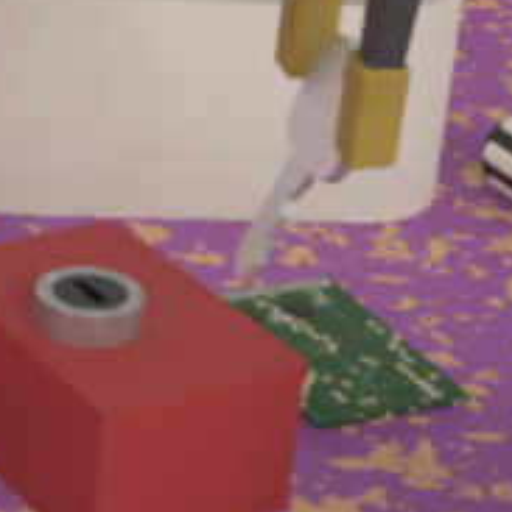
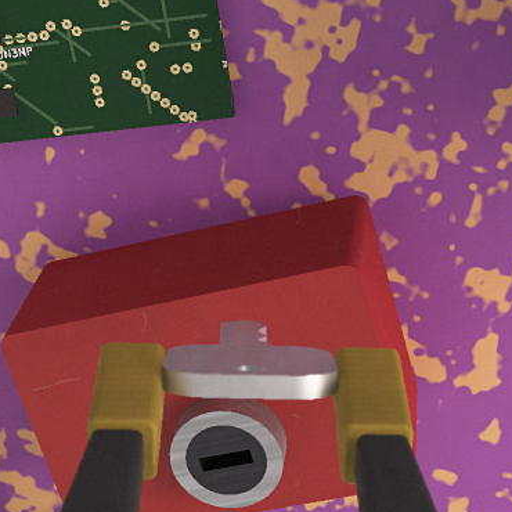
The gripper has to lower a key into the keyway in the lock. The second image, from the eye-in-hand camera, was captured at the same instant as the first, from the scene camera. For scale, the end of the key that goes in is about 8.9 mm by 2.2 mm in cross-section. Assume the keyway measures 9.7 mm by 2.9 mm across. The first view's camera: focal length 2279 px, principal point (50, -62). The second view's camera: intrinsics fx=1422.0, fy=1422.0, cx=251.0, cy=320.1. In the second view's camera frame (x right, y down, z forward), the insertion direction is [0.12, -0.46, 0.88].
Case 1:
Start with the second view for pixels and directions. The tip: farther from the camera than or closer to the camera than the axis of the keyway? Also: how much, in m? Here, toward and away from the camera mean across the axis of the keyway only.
Closer, 0.0294 m

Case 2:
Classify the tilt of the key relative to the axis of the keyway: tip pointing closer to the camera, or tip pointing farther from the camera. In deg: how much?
Farther, 20°

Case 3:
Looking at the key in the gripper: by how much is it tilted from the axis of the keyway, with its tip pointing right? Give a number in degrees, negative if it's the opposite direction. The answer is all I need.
-3

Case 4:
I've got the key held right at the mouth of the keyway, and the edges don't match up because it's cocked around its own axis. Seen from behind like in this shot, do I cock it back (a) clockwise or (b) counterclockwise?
b

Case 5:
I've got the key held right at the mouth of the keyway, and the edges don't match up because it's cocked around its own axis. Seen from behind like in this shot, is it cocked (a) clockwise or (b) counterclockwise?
a
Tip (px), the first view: (241, 278)
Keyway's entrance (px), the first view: (89, 291)
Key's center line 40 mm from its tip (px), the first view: (336, 107)
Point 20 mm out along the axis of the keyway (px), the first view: (98, 197)
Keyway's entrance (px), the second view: (226, 460)
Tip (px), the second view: (247, 326)
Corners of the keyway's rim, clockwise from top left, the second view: (198, 458), (249, 449), (254, 462), (203, 471)
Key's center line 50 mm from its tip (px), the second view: (250, 384)
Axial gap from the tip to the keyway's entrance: 0.0030 m
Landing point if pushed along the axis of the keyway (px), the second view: (249, 318)
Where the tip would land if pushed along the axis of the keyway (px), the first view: (240, 292)
